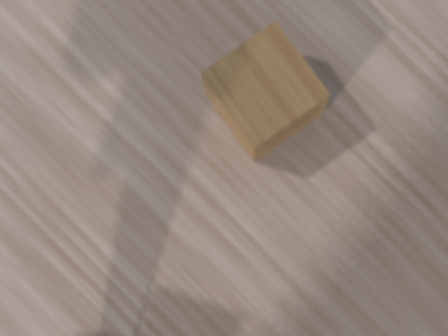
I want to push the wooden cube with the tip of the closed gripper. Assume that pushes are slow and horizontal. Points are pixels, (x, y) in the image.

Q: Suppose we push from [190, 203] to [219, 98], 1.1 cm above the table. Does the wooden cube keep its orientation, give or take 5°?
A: No
